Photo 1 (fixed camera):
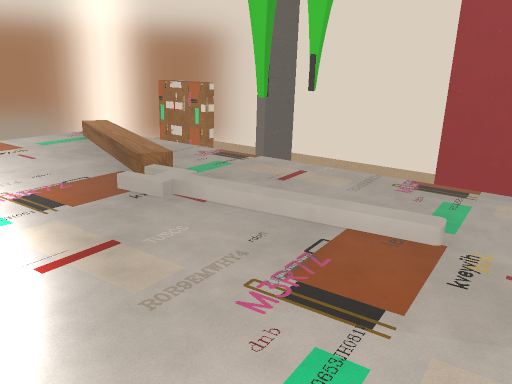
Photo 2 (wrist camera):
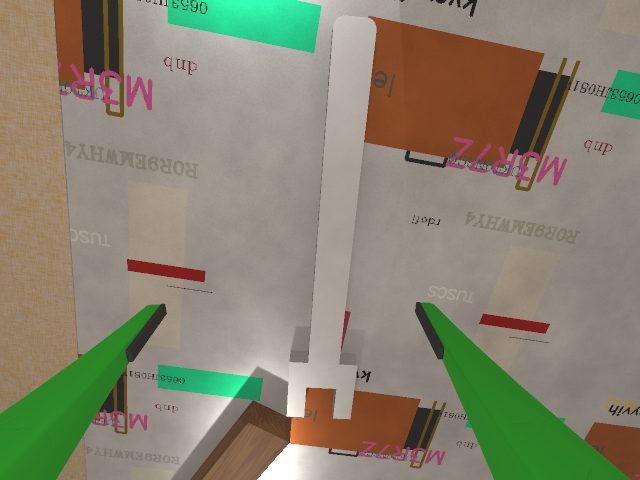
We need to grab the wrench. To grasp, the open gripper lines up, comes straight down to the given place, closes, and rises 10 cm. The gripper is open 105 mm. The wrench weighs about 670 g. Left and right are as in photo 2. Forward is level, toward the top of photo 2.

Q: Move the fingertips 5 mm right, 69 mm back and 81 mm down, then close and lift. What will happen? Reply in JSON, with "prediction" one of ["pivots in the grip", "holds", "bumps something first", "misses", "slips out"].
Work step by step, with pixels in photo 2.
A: Open fingertips: [232, 332] and [382, 331]
Their height above the table: 6 mm
Way in: clear.
The fingers overlap it by 7 mm from their tips.
Width at the pads: 22 mm
Once gripped, the pads press on it about 10° from head-on.
Weight: about 670 g
Center of mass: [331, 271], 47 mm horizontally from the middle of where it's gripped
That's more twist than the pads can resist.
Answer: {"prediction": "pivots in the grip"}
